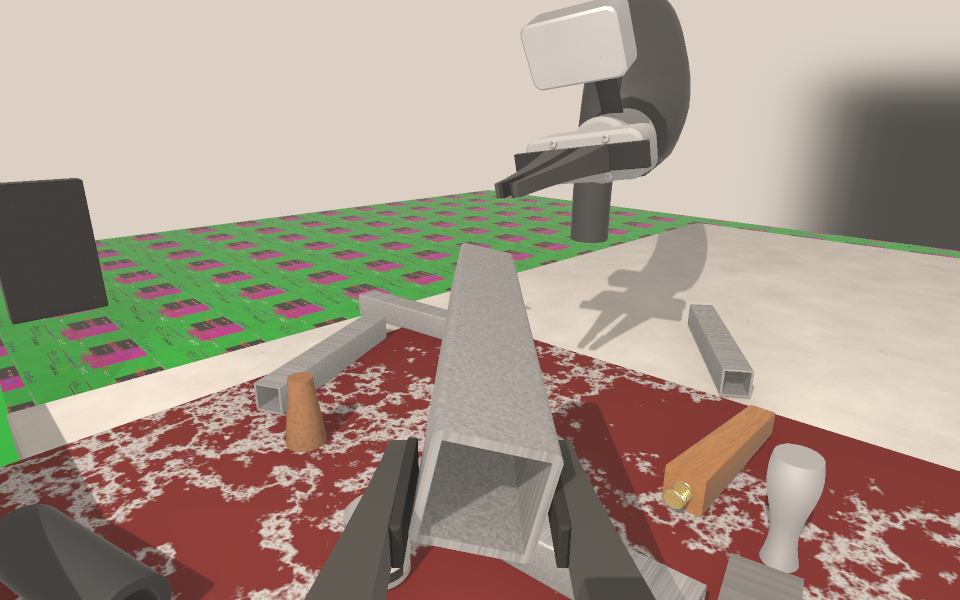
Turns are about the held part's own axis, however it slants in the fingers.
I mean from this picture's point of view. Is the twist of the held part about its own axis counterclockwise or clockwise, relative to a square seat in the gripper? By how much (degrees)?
13° clockwise

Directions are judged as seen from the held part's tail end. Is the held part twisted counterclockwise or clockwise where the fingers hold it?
Clockwise

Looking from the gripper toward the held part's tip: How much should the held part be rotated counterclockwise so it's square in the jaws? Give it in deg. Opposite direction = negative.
13

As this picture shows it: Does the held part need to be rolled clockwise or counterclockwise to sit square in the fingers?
Counterclockwise
